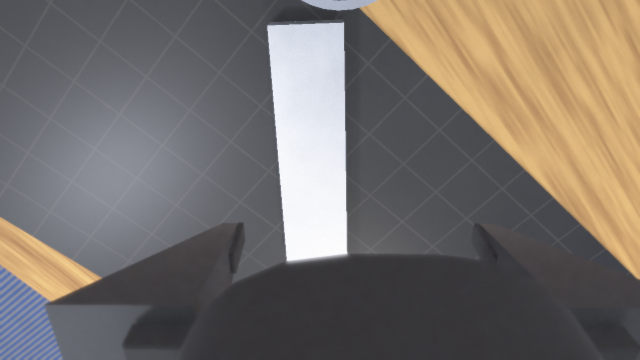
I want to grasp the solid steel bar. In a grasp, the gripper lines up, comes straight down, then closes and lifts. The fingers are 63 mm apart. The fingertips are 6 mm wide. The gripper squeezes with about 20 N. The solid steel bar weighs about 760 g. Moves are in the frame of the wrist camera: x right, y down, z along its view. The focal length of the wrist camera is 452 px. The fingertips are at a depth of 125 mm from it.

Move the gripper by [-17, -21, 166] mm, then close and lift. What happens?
It's held firmly, and lifts cleanly.
